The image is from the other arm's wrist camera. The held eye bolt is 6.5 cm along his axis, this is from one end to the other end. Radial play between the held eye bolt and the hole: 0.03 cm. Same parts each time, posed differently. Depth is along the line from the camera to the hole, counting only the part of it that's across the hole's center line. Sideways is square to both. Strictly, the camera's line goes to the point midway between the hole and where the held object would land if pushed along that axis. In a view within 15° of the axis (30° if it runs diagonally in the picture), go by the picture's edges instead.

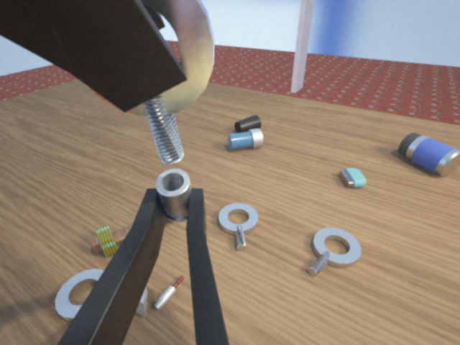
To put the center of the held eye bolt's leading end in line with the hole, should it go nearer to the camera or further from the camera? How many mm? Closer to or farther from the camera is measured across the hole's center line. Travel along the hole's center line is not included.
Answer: 1.0 mm further
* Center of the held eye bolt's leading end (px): [172, 157]
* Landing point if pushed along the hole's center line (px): [179, 181]
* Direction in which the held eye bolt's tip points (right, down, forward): [0.08, 0.76, 0.65]

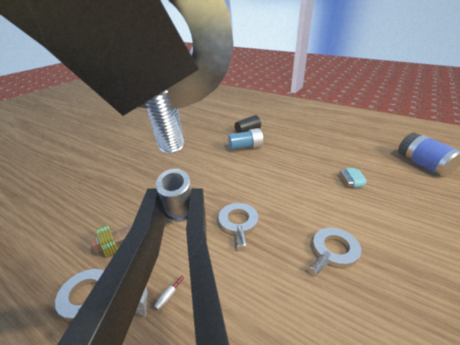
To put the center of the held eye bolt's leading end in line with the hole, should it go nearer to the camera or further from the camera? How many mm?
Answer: 2.0 mm further
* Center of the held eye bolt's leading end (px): [171, 143]
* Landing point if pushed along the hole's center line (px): [181, 182]
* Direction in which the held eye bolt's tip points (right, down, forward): [-0.03, 0.55, 0.84]

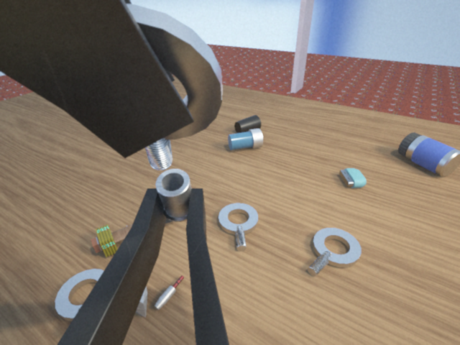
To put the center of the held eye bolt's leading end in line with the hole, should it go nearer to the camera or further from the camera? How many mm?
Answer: 3.5 mm nearer
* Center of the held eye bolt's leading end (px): [161, 160]
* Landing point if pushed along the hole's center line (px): [166, 177]
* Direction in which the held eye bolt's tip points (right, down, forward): [-0.13, 0.46, 0.88]

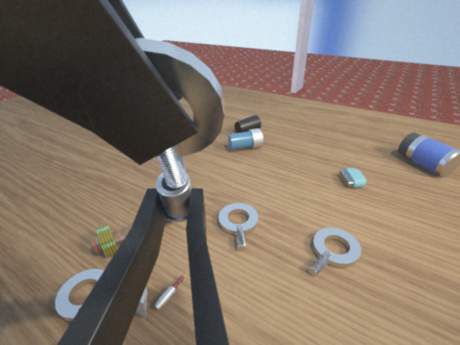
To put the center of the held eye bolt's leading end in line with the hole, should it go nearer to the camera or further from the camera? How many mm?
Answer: 0.0 mm
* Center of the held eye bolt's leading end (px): [176, 179]
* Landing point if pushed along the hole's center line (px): [176, 180]
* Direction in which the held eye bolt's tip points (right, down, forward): [-0.01, 0.58, 0.82]
